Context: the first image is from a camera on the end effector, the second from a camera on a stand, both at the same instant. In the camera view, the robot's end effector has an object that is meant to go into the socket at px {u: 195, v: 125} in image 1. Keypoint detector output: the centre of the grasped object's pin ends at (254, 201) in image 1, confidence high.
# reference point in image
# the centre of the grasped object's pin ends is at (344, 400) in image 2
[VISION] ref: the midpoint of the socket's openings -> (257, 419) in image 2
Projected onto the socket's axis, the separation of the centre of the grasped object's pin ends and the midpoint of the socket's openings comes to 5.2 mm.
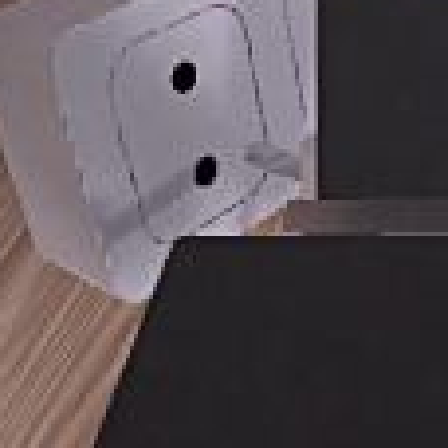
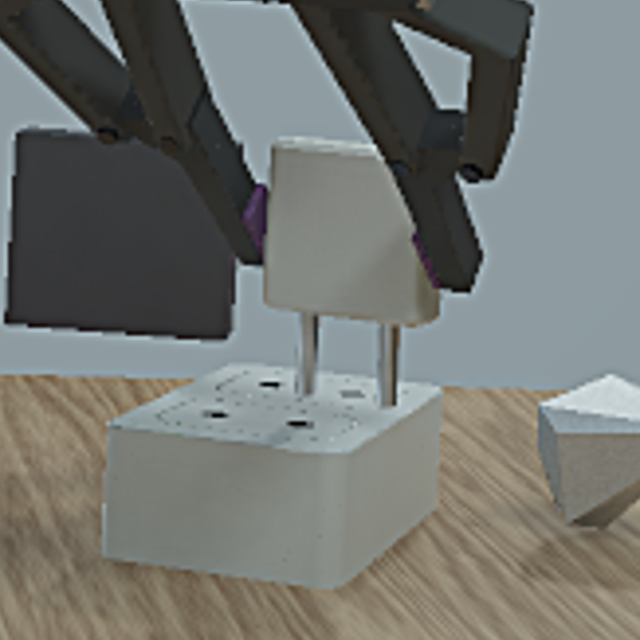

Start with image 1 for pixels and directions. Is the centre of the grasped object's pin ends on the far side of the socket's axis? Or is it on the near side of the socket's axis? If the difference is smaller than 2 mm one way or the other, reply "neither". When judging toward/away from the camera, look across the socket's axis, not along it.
far side
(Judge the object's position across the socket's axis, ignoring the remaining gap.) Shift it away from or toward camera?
Toward
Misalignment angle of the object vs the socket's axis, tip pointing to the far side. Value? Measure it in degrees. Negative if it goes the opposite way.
0.0
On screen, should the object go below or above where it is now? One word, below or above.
above
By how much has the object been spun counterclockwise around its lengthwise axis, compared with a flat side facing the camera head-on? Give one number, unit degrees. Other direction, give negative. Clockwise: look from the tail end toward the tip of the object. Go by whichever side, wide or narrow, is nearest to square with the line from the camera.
31.8
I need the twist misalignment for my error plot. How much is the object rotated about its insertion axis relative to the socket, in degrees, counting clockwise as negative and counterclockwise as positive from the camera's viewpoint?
-10.1°
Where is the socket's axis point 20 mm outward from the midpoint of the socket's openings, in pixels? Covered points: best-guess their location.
(272, 148)
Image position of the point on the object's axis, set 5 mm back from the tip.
(273, 207)
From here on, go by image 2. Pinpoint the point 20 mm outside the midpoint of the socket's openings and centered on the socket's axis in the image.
(263, 326)
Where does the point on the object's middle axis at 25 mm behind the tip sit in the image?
(351, 283)
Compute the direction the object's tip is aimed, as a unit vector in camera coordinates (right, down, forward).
[-0.06, 1.00, 0.00]
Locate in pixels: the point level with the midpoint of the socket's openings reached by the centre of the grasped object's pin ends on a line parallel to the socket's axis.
(343, 424)
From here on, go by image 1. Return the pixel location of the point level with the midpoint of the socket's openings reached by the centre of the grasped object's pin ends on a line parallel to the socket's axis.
(236, 194)
